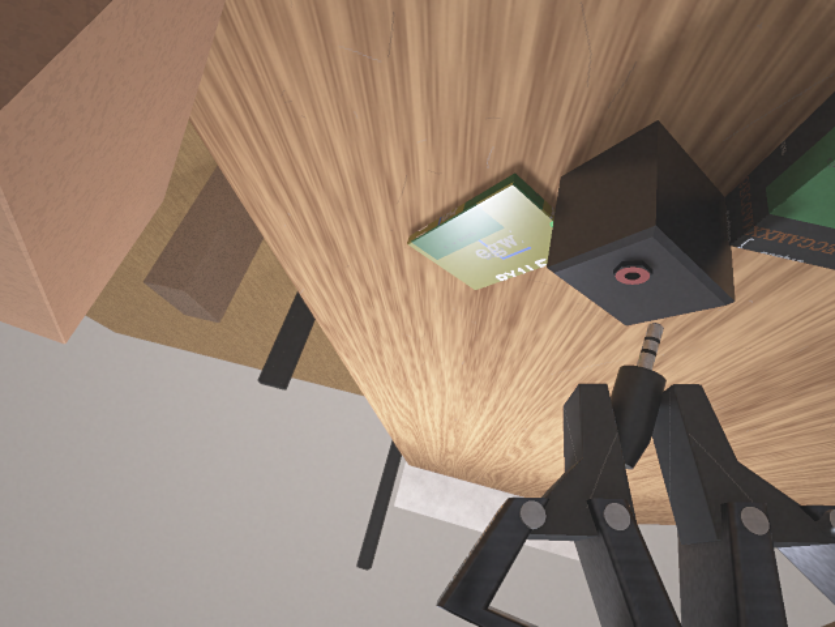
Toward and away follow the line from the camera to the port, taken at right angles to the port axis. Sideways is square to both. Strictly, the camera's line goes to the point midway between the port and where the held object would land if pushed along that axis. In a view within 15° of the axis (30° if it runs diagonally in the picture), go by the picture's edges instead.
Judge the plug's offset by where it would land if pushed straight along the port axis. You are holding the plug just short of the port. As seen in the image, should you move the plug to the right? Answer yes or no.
No

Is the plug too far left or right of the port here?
right

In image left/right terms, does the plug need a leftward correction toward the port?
Yes

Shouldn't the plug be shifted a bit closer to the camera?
No

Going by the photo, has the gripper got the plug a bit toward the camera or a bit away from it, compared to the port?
A bit toward the camera, 5.7 mm.

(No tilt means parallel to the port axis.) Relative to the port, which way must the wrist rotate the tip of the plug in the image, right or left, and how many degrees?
Left, 11.6 degrees

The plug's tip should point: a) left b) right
a
